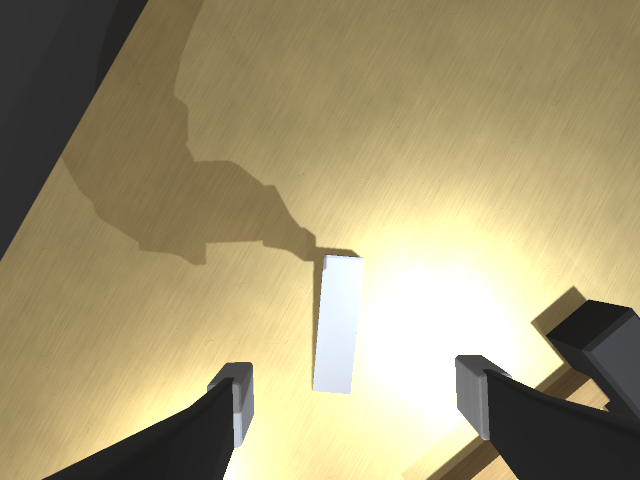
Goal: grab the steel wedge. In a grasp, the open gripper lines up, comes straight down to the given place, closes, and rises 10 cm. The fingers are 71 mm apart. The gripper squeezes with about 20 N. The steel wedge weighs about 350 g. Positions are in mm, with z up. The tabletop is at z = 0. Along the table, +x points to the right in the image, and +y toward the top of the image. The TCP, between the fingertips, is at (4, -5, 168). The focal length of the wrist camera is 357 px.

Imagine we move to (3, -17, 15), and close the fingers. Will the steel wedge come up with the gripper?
No

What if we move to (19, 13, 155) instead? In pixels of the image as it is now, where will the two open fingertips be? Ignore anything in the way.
(299, 331) and (481, 325)

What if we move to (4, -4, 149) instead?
(262, 368) and (438, 363)

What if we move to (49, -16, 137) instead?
(369, 387) and (531, 382)

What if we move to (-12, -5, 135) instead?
(231, 359) and (390, 353)
